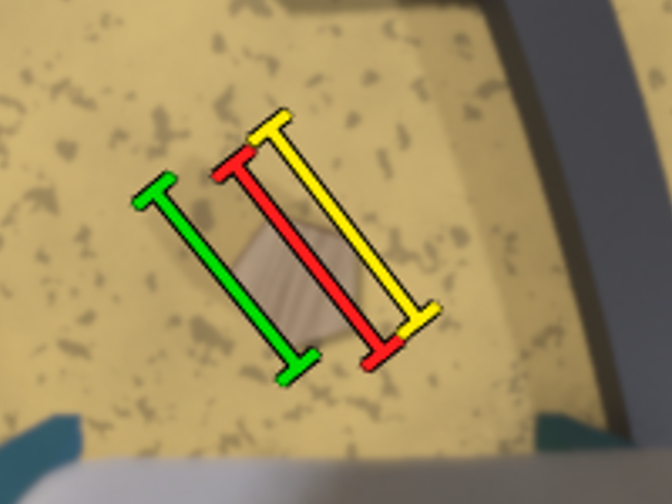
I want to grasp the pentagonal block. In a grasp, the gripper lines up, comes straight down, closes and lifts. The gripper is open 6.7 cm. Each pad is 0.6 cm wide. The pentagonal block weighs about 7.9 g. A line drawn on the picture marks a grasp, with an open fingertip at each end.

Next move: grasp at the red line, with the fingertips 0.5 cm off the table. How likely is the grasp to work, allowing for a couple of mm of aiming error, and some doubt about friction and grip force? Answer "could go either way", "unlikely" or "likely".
likely
